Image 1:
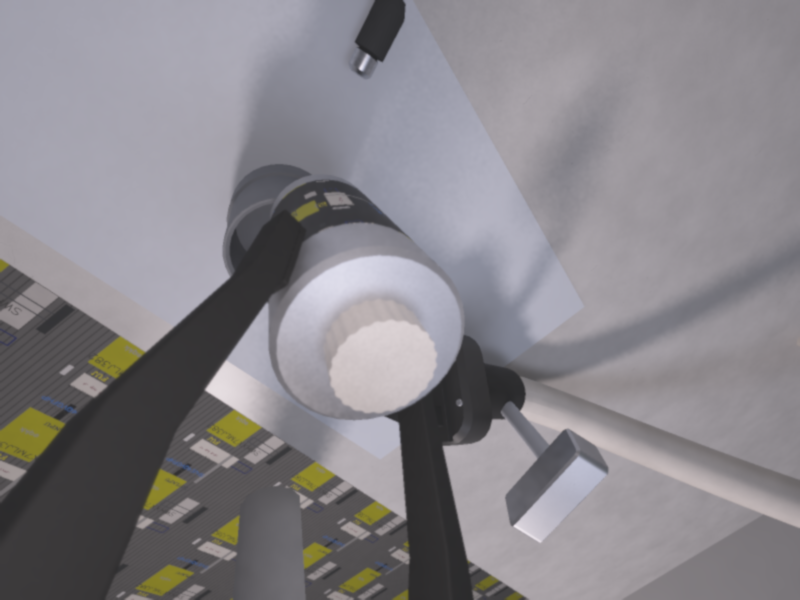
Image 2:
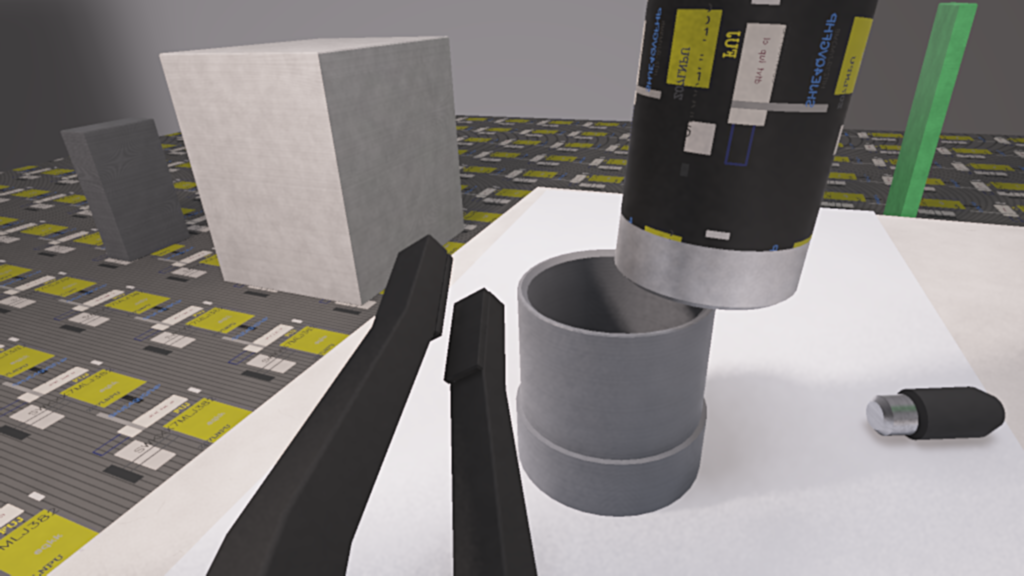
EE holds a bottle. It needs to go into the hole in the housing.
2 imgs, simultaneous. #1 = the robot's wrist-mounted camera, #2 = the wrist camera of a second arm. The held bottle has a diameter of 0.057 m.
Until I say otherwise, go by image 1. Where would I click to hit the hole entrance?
(286, 255)
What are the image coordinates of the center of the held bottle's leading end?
(323, 227)
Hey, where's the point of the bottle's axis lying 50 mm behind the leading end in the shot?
(336, 257)
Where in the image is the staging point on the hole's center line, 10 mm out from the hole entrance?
(286, 262)
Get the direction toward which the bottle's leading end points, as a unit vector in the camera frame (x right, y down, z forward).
[-0.28, -0.42, 0.86]
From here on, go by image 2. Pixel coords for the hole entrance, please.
(614, 285)
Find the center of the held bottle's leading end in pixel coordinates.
(701, 273)
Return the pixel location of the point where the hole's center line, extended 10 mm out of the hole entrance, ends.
(615, 259)
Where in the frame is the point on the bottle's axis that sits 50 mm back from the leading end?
(733, 115)
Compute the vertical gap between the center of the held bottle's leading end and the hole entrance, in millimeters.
7.5 mm
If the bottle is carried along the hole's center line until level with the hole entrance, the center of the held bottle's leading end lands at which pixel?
(698, 294)
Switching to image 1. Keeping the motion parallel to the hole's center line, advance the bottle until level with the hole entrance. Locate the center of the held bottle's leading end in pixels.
(321, 222)
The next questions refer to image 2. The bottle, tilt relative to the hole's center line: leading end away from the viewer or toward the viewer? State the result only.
toward
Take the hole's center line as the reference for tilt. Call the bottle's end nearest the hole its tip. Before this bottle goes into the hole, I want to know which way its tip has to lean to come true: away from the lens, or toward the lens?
Away from the lens
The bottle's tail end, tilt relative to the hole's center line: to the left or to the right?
right
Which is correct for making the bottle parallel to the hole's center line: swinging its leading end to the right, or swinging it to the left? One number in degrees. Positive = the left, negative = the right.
-4.1
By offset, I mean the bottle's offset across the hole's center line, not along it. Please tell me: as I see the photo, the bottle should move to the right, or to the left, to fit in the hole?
To the left
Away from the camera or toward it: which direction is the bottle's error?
Toward the camera.
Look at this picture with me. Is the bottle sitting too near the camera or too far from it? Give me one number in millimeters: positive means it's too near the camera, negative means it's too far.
+1.4 mm
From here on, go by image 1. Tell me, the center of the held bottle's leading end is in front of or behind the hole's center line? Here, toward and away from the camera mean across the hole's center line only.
in front
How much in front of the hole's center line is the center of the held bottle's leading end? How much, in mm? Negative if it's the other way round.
16.7
